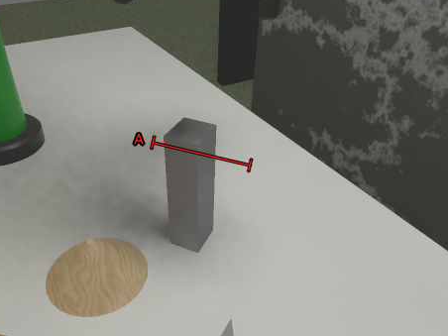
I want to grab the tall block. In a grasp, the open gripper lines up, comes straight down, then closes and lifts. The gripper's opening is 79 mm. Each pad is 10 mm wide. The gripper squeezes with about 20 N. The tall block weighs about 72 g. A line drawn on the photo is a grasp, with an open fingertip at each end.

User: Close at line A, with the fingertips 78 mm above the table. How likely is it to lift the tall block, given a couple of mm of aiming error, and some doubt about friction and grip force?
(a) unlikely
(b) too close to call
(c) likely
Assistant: c
